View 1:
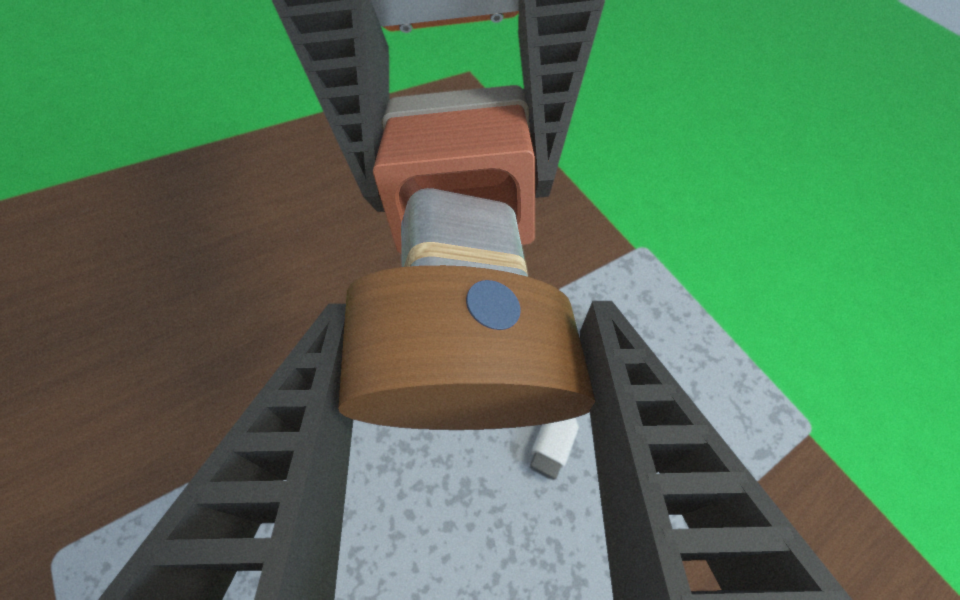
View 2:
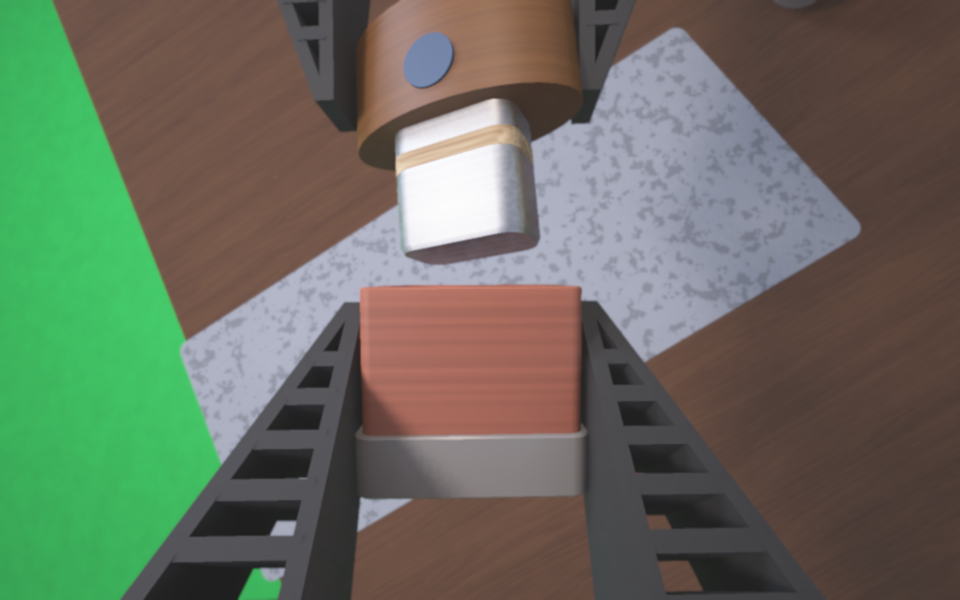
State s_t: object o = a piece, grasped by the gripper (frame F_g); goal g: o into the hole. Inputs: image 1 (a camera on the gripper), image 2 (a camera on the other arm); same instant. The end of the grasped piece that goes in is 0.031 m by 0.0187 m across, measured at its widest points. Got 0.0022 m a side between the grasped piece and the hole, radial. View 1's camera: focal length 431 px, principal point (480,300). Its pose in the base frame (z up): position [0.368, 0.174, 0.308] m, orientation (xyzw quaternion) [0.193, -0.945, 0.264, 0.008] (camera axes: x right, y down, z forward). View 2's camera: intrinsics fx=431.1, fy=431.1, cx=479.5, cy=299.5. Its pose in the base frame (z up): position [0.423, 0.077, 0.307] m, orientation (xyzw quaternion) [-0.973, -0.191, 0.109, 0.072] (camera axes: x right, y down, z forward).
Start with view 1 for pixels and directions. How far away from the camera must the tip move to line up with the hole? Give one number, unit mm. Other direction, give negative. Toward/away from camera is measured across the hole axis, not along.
+2.5

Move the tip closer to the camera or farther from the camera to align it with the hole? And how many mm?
2.5 mm farther

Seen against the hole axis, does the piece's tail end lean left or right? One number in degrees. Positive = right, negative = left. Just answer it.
+5

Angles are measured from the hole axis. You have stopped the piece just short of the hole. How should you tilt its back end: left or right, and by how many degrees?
Left, 5°

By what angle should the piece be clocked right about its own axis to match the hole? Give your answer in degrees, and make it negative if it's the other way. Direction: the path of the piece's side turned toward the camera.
-25

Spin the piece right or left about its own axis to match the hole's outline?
Left

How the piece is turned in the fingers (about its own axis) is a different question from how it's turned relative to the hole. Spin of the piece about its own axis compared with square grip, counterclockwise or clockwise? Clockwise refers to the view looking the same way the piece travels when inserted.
Clockwise

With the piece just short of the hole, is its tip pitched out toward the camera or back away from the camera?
Out toward the camera

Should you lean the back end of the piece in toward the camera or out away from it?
toward
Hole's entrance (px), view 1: (459,208)
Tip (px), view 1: (458,217)
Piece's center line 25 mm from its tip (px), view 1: (465,290)
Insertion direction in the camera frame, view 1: [-0.02, -0.73, 0.68]
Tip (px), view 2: (470,250)
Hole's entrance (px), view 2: (471,285)
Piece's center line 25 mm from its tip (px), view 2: (463,149)
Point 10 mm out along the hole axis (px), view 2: (471,243)
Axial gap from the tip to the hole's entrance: 8.2 mm
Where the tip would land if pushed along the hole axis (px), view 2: (471,285)
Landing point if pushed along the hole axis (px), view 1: (458,201)

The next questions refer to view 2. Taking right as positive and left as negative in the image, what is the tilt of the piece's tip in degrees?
4°

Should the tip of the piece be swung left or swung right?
It should be swung left.
